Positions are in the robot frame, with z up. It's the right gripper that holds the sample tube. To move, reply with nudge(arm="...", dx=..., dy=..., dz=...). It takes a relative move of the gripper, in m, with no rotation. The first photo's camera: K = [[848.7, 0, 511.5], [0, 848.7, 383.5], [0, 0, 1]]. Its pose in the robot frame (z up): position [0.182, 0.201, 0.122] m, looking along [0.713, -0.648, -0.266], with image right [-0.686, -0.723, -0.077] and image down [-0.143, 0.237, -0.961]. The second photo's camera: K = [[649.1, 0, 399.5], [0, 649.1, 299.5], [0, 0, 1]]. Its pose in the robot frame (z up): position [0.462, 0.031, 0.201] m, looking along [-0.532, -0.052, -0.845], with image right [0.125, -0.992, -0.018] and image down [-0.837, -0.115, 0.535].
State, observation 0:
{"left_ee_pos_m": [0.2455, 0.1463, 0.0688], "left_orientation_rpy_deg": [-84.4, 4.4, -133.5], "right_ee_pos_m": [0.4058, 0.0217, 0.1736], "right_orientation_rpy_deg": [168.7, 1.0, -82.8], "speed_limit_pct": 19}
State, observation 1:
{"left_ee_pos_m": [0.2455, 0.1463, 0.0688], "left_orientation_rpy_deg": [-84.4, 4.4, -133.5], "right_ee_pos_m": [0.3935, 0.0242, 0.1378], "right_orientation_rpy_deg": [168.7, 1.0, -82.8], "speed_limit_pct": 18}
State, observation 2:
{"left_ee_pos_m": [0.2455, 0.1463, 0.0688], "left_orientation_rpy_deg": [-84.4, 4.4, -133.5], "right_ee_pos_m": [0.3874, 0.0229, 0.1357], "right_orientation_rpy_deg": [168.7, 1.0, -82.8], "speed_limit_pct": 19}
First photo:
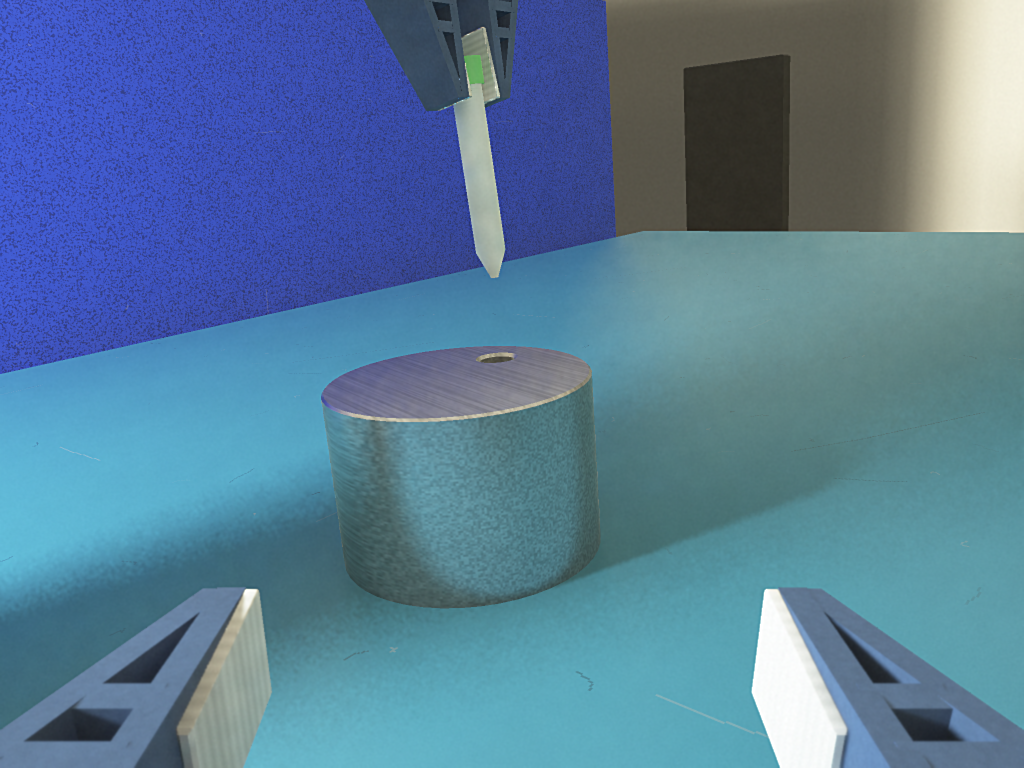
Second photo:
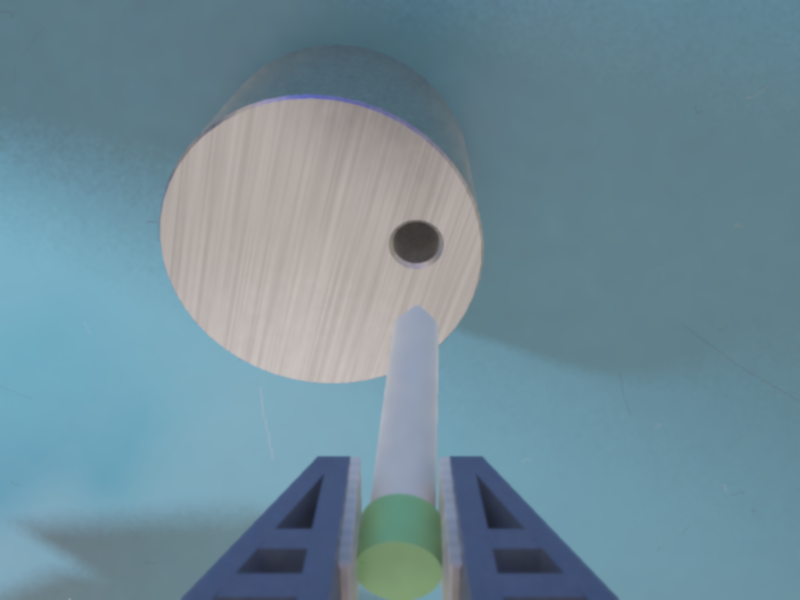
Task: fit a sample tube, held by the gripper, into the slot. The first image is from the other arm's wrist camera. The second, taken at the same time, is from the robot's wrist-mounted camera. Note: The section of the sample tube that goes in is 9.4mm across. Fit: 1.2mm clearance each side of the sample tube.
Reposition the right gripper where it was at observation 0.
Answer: nudge(arm="right", dx=0.0184, dy=-0.0012, dz=0.0379)

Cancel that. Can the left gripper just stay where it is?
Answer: nudge(arm="left", dx=0.0000, dy=0.0000, dz=0.0000)

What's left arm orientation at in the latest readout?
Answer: [-84.4, 4.4, -133.5]
